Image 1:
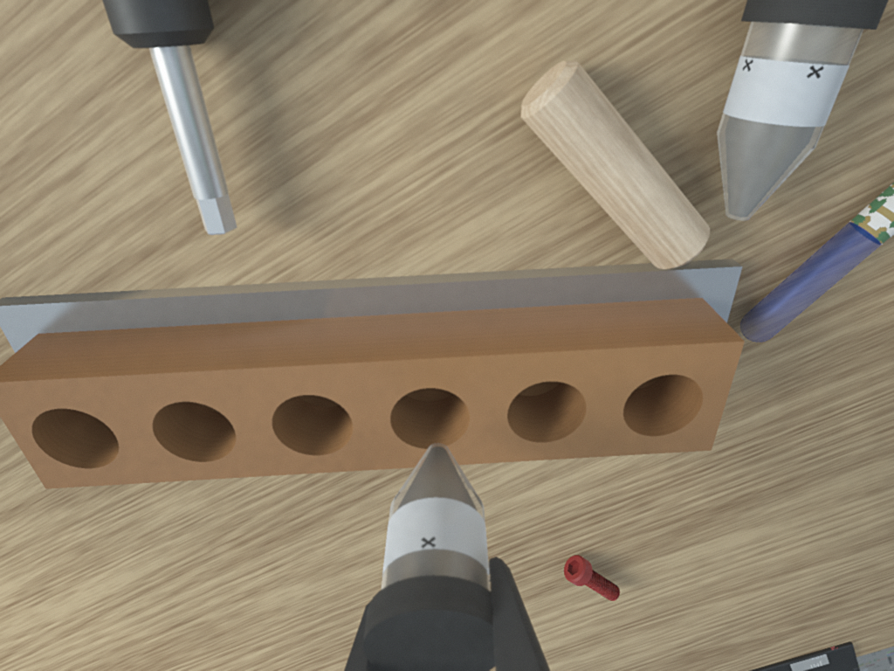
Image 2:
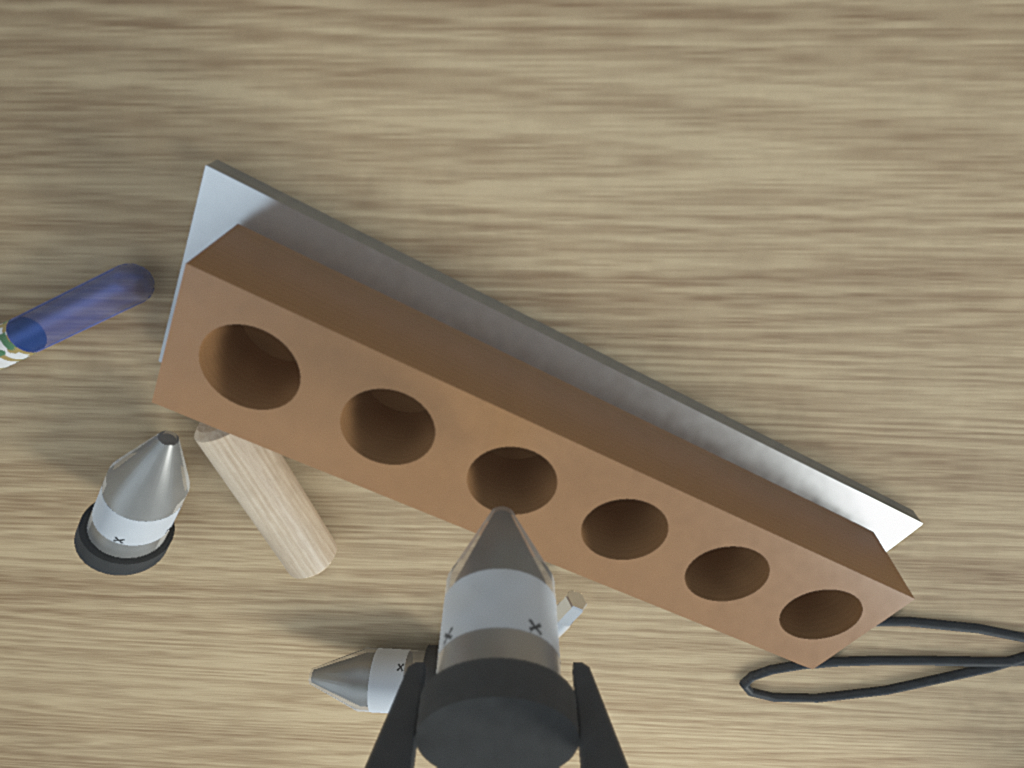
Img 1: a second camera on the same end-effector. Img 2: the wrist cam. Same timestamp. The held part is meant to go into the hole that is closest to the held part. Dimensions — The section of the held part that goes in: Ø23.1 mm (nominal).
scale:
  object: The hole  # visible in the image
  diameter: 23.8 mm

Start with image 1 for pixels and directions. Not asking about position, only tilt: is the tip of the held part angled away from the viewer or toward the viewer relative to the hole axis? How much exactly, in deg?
1° toward
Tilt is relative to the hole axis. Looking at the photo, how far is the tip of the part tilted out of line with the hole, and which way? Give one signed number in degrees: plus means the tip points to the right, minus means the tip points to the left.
2°
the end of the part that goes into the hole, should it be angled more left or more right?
left
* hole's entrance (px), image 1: (430,419)
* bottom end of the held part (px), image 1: (438,450)
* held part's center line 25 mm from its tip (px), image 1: (436,527)
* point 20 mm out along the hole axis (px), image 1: (431,469)
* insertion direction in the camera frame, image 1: [-0.04, -0.53, 0.85]
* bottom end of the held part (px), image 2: (501,515)
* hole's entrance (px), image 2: (511,482)
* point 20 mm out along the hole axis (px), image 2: (508,540)
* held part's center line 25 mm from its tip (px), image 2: (500,602)
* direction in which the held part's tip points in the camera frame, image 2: [0.00, -0.55, 0.84]
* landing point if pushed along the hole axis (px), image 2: (504,478)
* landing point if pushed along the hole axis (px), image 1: (437,419)
